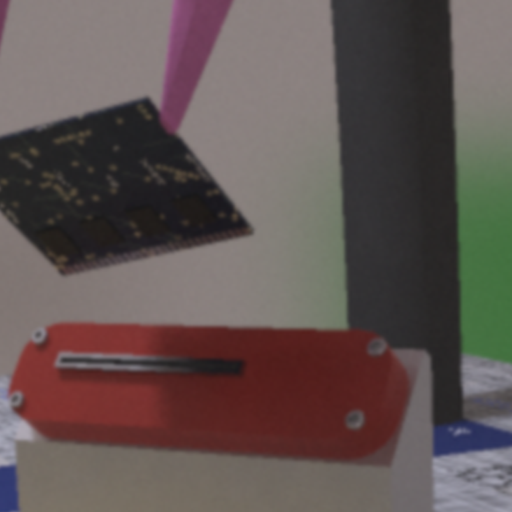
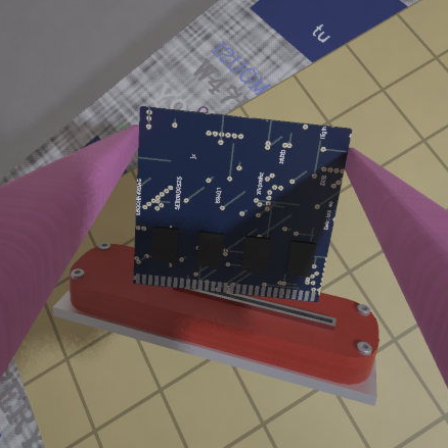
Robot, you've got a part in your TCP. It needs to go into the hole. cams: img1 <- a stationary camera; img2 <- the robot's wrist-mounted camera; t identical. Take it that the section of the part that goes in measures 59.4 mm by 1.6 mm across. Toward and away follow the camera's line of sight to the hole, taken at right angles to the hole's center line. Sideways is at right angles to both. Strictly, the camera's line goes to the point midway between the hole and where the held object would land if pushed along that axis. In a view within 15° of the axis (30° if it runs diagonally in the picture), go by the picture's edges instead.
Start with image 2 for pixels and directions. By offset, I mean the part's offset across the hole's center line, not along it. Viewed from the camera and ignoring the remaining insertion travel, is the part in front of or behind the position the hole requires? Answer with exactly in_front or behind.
in_front
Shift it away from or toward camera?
Away
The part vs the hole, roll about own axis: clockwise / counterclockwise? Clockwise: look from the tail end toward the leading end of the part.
Counterclockwise
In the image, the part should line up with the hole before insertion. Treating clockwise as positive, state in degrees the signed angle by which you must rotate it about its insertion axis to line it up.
+13°
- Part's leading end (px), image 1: (156, 253)
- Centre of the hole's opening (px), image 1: (145, 363)
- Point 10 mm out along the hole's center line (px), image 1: (128, 345)
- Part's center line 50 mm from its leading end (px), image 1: (61, 146)
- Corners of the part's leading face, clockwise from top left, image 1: (67, 271), (251, 230), (251, 235), (66, 276)
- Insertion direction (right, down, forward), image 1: [0.48, 0.44, 0.76]
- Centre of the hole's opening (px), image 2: (252, 301)
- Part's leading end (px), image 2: (225, 291)
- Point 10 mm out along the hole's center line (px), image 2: (255, 279)
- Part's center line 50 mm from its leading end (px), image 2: (243, 146)
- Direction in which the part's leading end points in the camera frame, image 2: [-0.10, 0.94, 0.33]
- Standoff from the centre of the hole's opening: 19 mm
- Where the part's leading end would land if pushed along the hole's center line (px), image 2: (220, 339)
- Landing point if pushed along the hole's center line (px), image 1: (189, 291)
